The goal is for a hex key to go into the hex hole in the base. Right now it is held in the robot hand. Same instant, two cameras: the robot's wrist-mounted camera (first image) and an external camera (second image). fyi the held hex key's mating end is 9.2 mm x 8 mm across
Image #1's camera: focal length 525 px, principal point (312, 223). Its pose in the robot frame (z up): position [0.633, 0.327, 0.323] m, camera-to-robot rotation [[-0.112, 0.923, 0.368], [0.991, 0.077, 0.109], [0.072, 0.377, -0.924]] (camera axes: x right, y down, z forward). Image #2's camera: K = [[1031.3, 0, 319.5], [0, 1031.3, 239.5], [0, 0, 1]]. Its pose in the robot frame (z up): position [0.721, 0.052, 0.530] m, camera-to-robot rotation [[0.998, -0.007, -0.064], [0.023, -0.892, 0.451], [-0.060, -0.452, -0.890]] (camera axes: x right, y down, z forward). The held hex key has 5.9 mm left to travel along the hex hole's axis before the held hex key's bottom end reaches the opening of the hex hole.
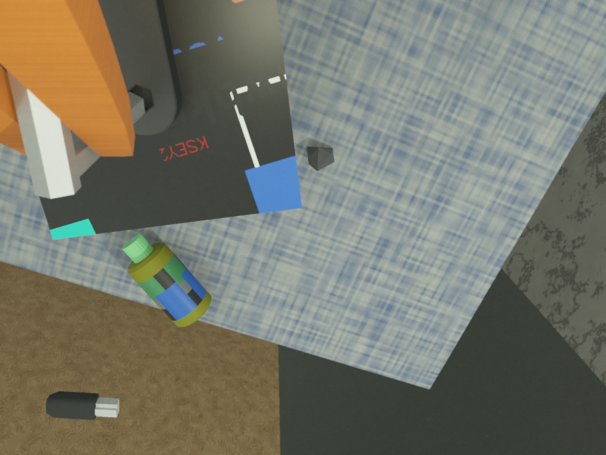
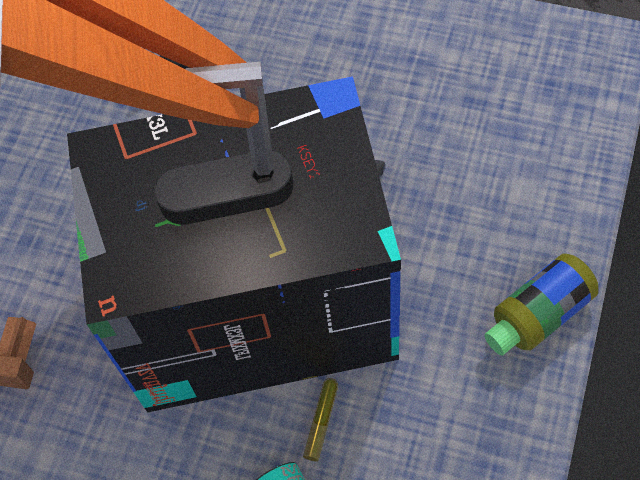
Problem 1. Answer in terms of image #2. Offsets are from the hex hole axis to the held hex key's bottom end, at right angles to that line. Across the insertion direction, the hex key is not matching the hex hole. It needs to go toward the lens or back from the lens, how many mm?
Back from the lens, 1.0 mm.

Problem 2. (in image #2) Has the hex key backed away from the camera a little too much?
No

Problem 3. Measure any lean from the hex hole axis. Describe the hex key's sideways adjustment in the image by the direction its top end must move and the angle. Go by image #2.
Left, 2°

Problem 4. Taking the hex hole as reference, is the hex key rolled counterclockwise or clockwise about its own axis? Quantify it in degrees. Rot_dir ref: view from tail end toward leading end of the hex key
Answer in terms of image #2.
6° clockwise

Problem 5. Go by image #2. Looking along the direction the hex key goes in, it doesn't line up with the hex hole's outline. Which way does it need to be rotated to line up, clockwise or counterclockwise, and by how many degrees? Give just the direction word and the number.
counterclockwise 6

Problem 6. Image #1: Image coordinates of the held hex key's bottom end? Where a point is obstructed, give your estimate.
(132, 105)

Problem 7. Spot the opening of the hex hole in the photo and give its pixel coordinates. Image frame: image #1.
(138, 99)

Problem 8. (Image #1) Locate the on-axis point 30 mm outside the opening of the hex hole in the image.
(114, 116)

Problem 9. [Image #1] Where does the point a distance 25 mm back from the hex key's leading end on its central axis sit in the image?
(111, 123)

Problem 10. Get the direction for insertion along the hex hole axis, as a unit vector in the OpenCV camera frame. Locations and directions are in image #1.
[-0.07, -0.38, 0.92]

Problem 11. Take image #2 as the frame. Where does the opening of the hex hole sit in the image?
(262, 173)

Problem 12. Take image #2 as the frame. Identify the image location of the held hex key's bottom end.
(263, 167)

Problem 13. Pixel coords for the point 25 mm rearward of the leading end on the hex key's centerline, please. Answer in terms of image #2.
(258, 136)

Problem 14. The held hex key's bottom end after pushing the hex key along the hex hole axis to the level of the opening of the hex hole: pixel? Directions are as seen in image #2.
(265, 174)

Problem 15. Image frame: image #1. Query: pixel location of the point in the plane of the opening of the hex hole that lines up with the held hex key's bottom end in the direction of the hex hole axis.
(136, 102)
